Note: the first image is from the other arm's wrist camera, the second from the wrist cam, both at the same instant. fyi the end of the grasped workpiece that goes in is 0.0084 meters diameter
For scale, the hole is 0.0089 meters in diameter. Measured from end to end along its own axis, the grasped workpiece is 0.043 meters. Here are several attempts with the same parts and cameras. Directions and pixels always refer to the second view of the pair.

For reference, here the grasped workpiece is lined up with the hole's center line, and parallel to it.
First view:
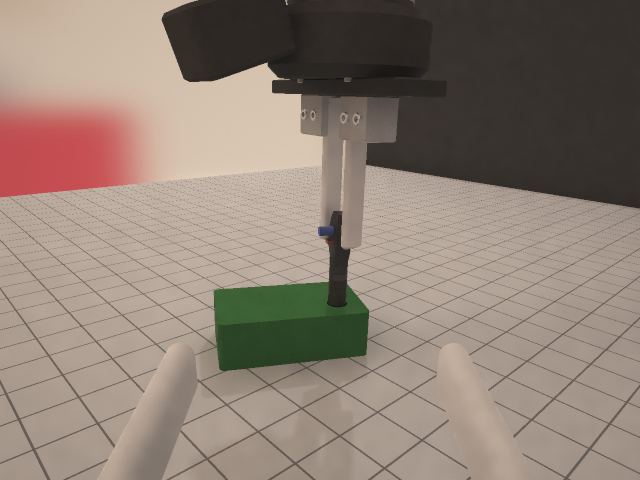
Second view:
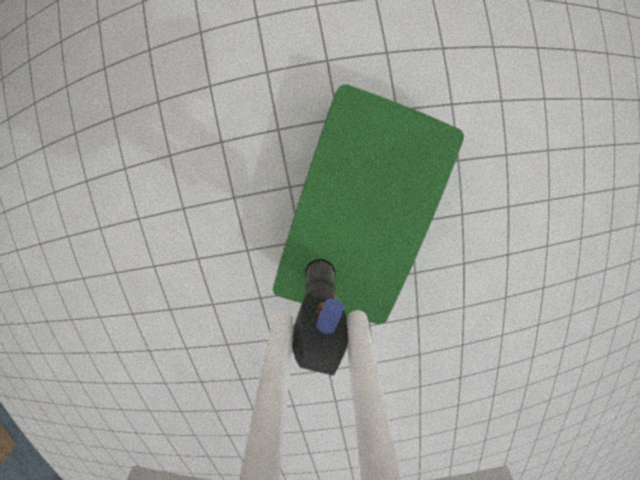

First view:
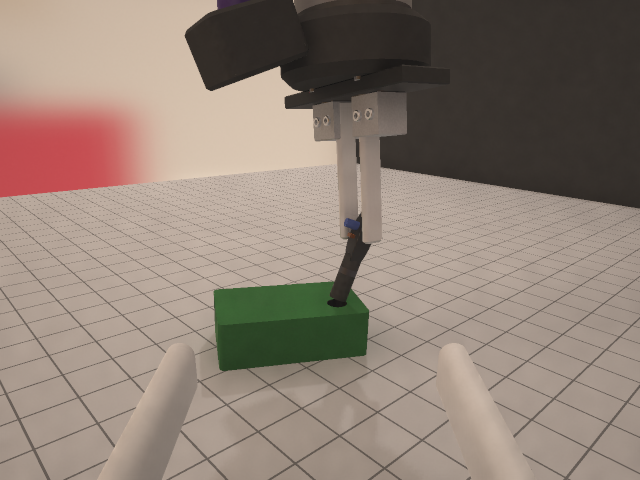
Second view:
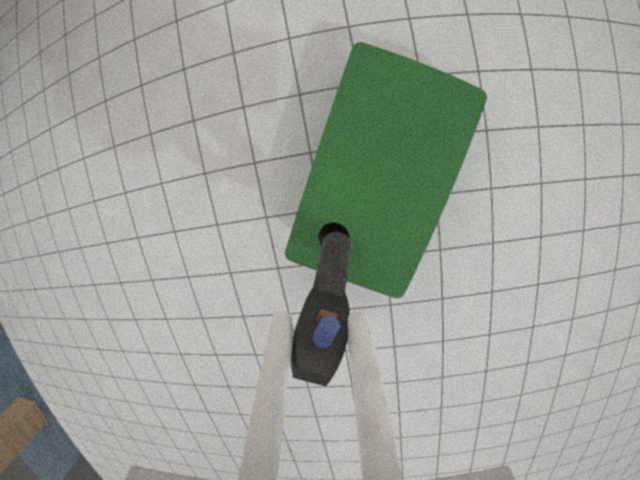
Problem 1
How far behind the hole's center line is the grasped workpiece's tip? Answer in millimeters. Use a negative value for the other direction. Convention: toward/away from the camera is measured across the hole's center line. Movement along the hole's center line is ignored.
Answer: 1
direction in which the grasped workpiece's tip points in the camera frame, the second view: [0.16, -0.65, 0.74]

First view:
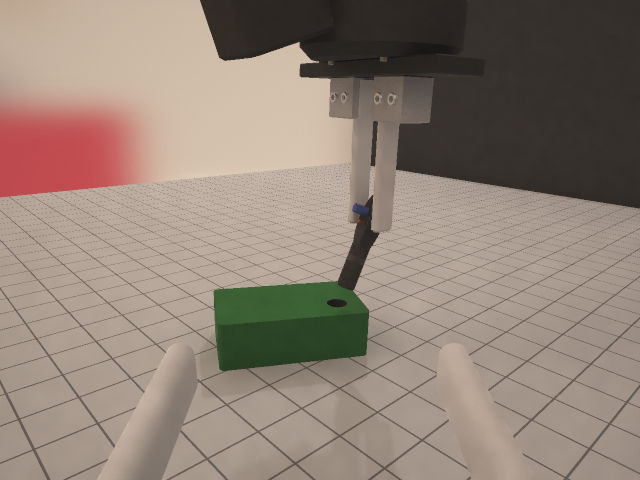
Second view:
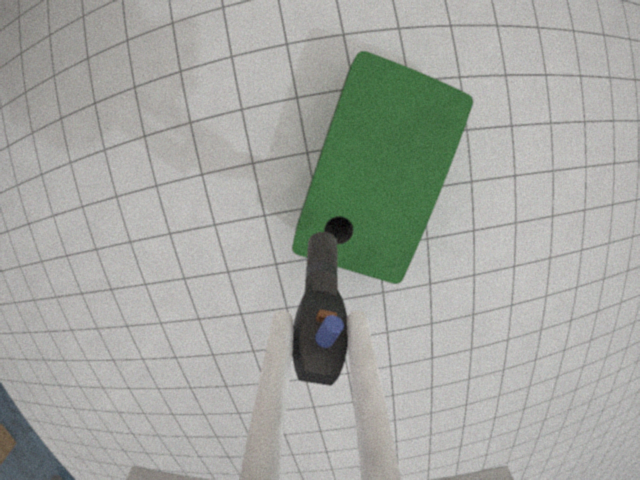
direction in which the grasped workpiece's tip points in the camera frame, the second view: [0.03, -0.66, 0.75]

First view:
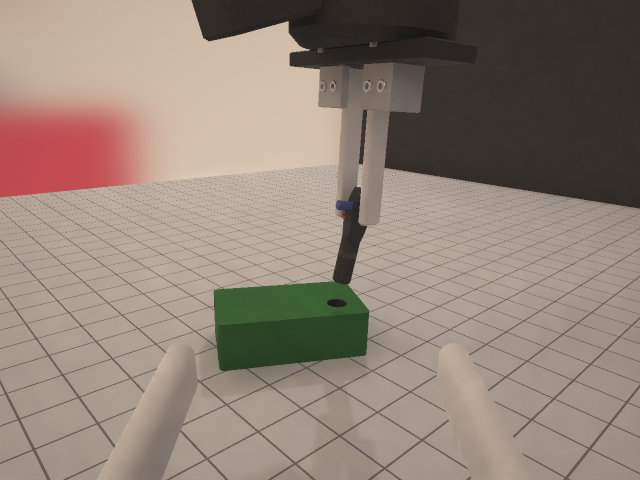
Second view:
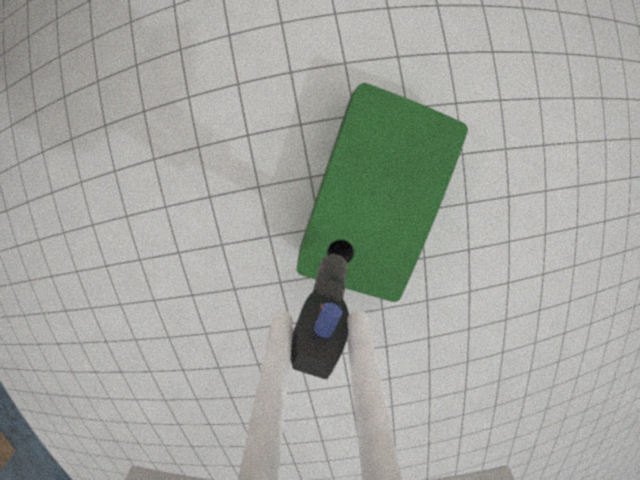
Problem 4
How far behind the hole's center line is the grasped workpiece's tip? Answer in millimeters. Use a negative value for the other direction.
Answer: 0
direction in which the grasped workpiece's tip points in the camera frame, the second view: [0.13, -0.41, 0.90]

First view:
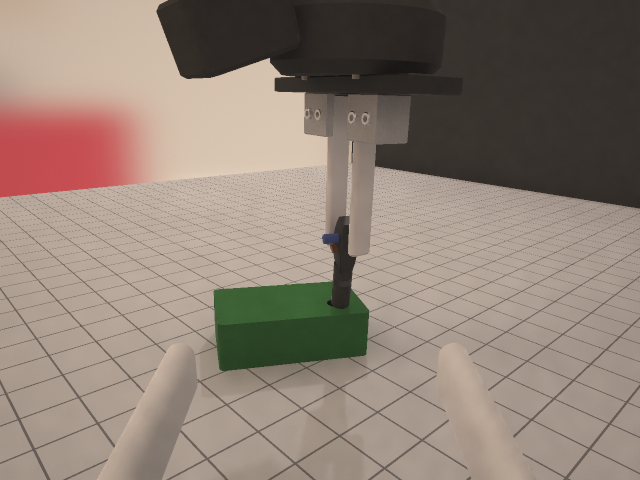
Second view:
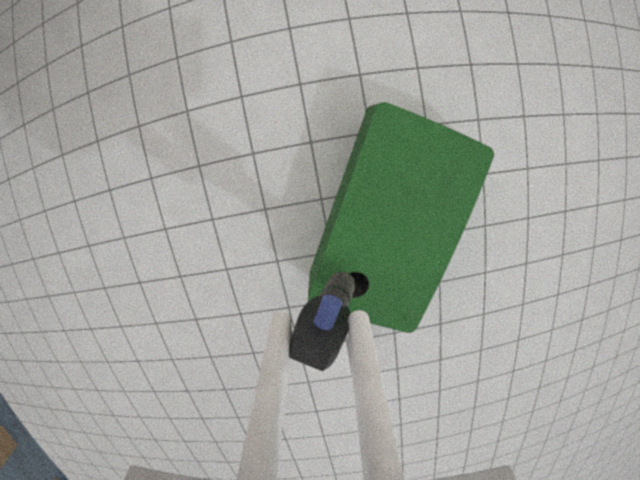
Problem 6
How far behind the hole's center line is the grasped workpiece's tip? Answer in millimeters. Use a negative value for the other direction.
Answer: -2
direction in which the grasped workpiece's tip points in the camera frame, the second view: [0.20, -0.21, 0.96]
